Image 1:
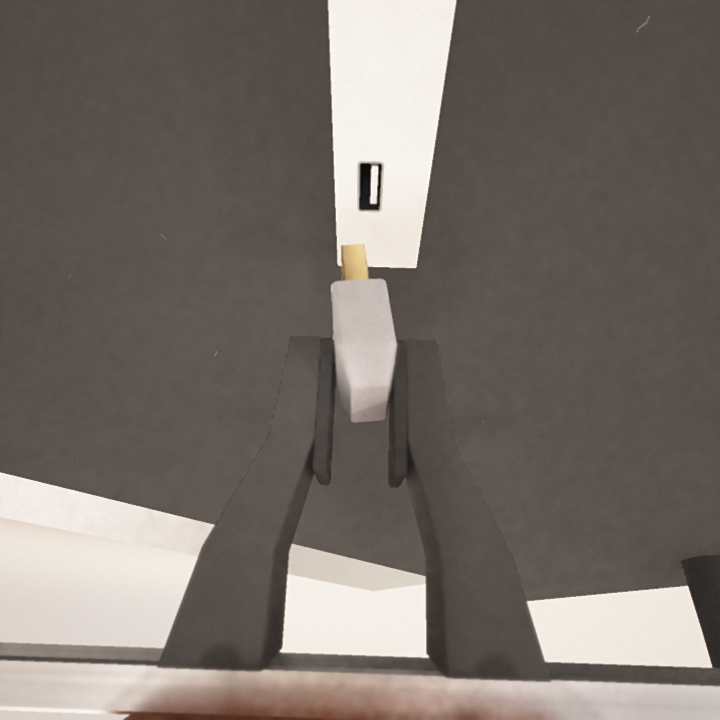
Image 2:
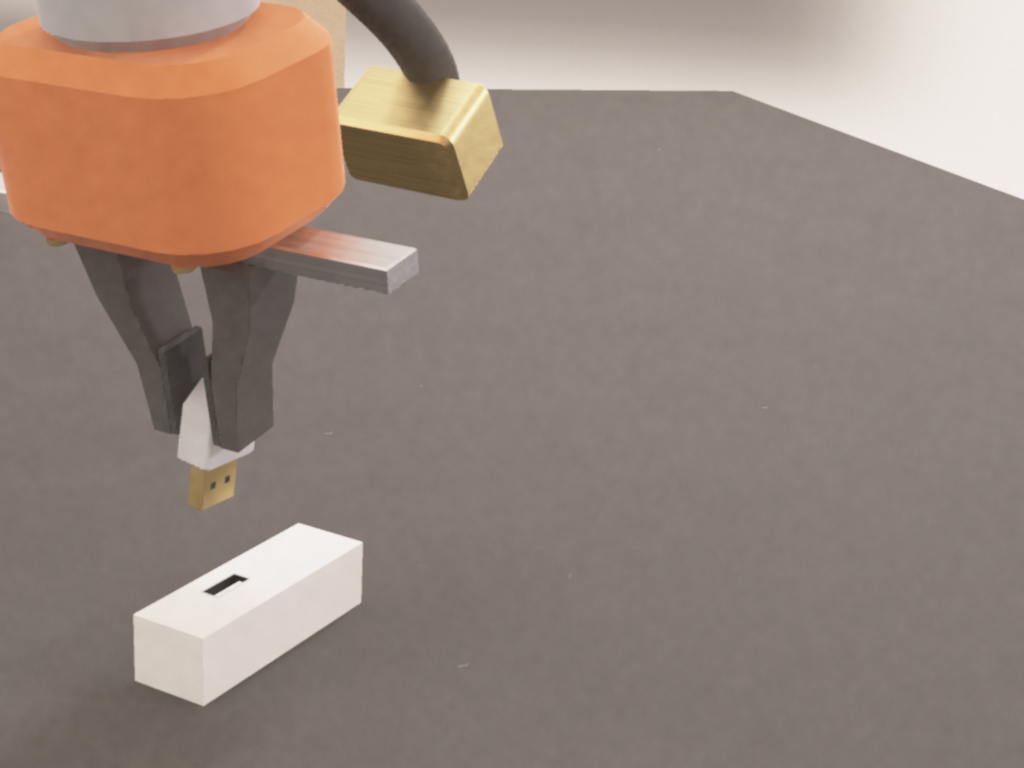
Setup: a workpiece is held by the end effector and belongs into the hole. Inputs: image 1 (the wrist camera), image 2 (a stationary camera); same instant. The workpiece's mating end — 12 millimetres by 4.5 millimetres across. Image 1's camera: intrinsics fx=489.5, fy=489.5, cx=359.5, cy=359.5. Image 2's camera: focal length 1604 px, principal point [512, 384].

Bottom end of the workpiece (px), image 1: [352, 266]
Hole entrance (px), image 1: [370, 187]
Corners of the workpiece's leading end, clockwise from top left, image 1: [340, 244], [364, 242], [363, 287], [341, 288]
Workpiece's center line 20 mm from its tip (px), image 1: [362, 346]
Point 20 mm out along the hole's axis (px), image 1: [368, 251]
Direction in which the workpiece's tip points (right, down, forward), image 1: [-0.09, -0.81, 0.58]
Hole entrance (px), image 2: [226, 585]
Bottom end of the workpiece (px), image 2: [210, 500]
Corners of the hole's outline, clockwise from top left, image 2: [202, 592], [234, 573], [249, 578], [217, 597]
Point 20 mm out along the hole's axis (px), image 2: [225, 509]
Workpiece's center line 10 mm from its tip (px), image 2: [214, 462]
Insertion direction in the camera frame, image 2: [-0.05, 0.95, 0.32]
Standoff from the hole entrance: 22.3 mm
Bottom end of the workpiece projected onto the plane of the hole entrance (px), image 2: [210, 585]
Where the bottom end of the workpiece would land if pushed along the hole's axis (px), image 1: [356, 195]
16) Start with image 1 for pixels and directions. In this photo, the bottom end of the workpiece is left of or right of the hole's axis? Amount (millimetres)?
3.0 mm left
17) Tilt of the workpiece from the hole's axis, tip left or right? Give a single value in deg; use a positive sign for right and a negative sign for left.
-7
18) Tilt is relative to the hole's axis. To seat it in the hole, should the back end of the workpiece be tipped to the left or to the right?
left
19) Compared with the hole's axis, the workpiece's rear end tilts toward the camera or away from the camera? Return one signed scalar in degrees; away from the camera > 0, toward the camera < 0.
-1
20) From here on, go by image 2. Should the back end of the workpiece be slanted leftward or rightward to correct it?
It should be slanted leftward.
